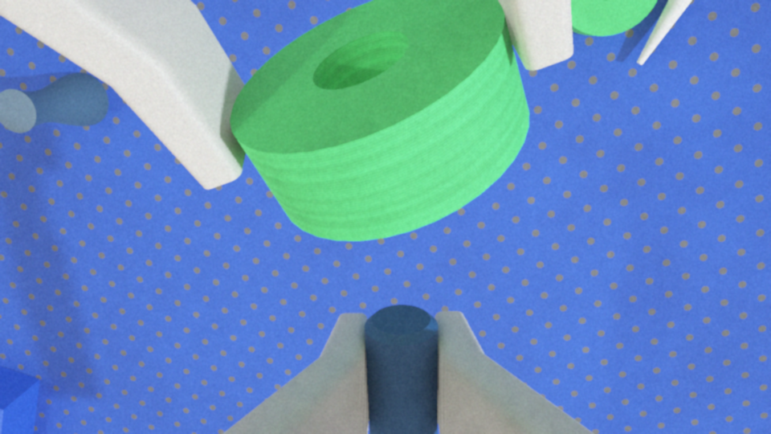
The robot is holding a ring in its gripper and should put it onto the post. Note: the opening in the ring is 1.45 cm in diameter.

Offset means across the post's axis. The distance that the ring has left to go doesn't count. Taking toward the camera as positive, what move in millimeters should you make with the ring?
-7 mm
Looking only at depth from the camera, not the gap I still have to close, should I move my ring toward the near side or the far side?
Toward the far side.
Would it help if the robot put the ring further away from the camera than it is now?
Yes
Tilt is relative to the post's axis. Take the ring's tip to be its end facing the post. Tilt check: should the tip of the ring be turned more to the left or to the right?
left
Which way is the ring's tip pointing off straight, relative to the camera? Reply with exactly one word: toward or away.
away
